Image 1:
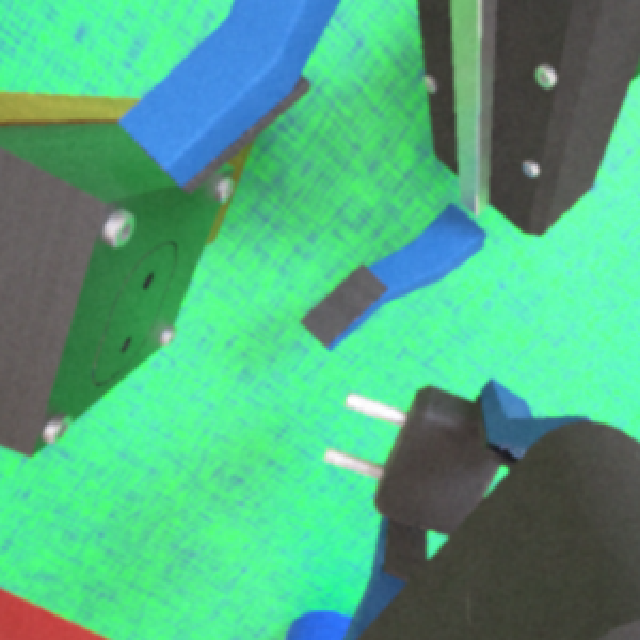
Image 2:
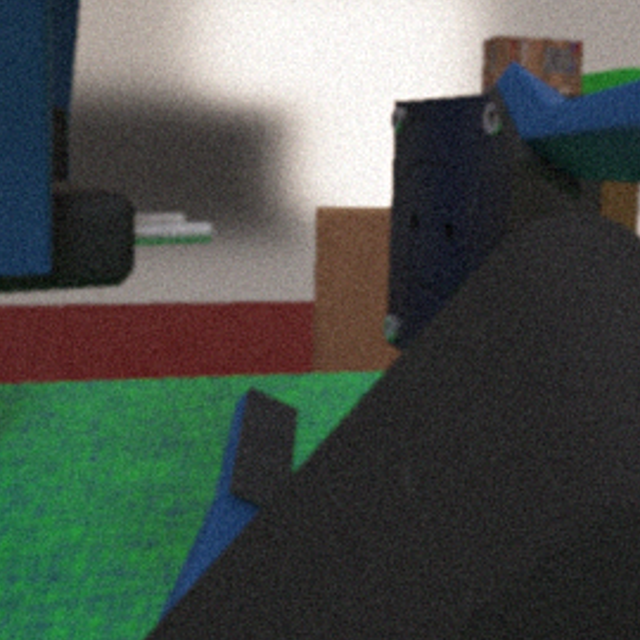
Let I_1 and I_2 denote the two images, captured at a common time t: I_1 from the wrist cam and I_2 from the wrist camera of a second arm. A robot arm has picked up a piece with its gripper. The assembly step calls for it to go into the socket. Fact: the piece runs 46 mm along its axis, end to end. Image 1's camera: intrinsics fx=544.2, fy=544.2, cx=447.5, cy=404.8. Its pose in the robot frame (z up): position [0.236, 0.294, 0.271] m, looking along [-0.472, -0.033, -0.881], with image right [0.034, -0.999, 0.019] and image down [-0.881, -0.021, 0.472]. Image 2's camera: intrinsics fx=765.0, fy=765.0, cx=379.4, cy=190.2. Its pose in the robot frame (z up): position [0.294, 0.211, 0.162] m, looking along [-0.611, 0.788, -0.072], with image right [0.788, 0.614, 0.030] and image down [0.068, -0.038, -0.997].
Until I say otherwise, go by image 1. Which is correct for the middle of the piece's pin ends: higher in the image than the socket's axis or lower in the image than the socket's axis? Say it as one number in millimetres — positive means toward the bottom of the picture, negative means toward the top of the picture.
+3.9
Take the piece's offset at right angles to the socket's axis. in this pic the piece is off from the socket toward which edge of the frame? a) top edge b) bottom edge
b
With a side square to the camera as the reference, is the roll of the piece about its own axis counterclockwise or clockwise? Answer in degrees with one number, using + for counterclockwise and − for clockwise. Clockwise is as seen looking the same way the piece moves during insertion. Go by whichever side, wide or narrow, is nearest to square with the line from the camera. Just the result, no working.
+32
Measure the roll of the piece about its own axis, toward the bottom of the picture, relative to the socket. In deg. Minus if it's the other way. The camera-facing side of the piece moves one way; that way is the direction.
0
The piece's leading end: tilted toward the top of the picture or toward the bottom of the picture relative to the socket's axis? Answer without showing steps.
down
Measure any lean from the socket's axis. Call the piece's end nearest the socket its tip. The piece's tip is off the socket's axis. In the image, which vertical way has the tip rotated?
Down
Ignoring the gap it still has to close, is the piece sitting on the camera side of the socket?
No
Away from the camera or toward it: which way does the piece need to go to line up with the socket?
toward
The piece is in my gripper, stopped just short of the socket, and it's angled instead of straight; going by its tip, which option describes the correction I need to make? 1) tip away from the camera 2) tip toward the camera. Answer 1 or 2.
2
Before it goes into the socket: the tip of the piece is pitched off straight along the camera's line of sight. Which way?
Away from the lens
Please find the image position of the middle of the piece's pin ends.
(335, 426)
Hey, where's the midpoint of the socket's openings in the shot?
(136, 314)
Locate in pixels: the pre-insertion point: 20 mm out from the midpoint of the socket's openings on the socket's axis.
(215, 352)
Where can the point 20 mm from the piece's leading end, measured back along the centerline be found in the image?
(403, 450)
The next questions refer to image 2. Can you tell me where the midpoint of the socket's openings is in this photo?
(430, 226)
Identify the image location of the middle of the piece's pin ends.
(196, 227)
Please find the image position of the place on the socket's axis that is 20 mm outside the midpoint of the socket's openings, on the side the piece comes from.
(354, 228)
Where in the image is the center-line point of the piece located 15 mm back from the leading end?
(127, 229)
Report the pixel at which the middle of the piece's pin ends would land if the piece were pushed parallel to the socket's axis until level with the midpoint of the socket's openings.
(423, 222)
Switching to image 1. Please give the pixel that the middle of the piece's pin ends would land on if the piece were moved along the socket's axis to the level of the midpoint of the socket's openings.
(131, 328)
